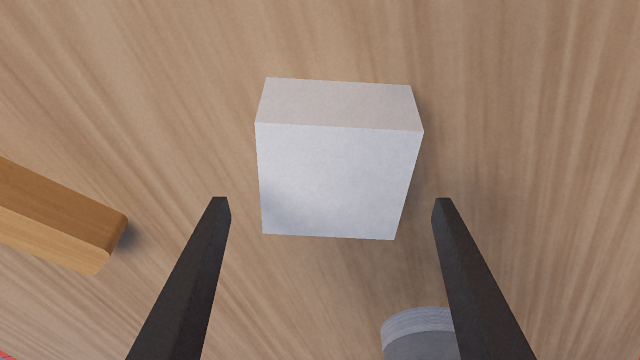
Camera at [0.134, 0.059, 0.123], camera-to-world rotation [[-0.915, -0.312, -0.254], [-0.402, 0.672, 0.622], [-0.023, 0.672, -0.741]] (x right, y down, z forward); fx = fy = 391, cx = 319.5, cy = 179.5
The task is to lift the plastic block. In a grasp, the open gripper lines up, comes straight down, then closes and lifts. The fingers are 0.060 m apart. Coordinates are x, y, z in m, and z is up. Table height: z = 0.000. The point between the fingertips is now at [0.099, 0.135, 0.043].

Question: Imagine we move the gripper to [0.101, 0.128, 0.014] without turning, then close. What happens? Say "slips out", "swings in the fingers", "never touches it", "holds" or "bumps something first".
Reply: holds

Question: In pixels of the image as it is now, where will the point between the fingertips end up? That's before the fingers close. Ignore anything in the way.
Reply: [333, 129]

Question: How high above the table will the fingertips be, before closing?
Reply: 0.014 m

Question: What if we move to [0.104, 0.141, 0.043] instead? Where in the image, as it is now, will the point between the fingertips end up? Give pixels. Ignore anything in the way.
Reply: [307, 215]

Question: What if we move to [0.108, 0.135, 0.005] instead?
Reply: [310, 123]

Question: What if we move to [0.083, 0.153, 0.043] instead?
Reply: [352, 256]

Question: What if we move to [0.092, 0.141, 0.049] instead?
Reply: [342, 240]

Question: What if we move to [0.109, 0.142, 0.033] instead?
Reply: [293, 190]

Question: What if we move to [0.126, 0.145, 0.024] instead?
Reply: [245, 159]

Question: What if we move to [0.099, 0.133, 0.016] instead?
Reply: [332, 147]
